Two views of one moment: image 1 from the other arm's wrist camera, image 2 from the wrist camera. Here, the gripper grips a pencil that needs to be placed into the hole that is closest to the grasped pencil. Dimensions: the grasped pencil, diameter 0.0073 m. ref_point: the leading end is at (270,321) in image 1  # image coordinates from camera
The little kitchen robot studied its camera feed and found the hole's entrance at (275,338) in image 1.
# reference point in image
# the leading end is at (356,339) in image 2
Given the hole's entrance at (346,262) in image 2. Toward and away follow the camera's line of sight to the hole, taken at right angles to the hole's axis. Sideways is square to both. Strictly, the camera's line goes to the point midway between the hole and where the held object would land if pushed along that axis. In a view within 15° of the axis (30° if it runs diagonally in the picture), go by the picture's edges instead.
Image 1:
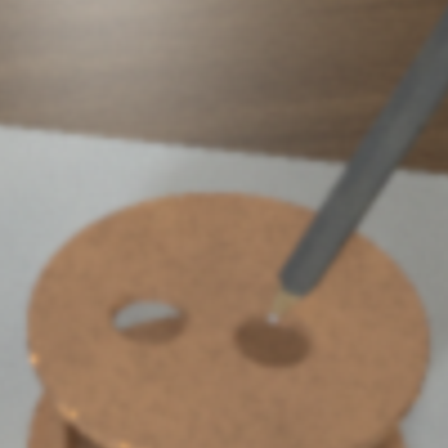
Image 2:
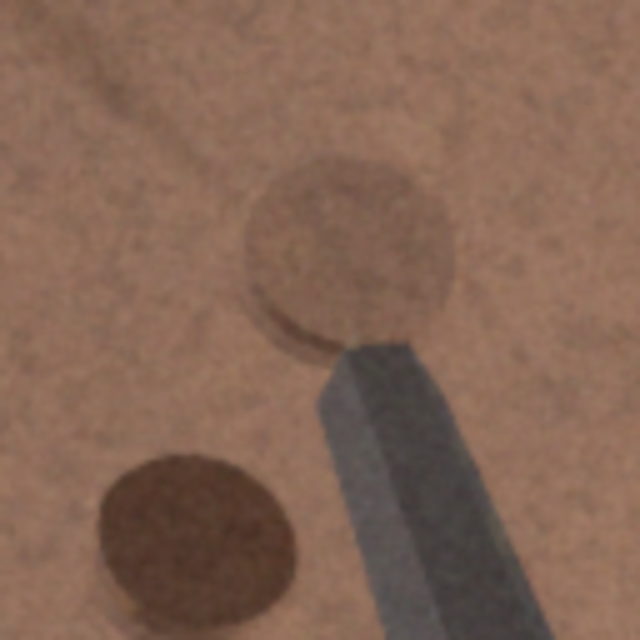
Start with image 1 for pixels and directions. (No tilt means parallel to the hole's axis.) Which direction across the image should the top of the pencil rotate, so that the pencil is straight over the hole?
Left
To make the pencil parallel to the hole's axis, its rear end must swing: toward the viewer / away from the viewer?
Away
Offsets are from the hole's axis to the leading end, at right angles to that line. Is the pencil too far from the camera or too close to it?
Too close to the camera, by 2.7 mm.
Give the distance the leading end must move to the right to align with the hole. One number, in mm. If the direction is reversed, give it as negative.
1.3
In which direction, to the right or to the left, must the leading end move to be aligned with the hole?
Right
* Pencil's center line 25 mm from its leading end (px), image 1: (318,248)
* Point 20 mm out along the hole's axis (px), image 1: (284,259)
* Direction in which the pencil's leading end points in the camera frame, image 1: [-0.27, 0.55, 0.79]
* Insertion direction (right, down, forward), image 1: [-0.03, 0.76, 0.65]
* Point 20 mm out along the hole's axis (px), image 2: (273,396)
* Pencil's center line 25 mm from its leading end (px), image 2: (397,448)
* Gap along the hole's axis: 6.8 mm
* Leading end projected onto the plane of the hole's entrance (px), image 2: (378,295)
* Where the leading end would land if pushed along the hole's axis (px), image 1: (267,348)
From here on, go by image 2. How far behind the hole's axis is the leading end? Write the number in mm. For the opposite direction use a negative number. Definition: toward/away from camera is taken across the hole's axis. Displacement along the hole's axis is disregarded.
1.1
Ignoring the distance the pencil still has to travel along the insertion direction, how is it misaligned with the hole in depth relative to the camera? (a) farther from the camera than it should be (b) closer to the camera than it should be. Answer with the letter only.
a
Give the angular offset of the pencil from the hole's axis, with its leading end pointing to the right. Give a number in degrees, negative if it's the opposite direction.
-10.5
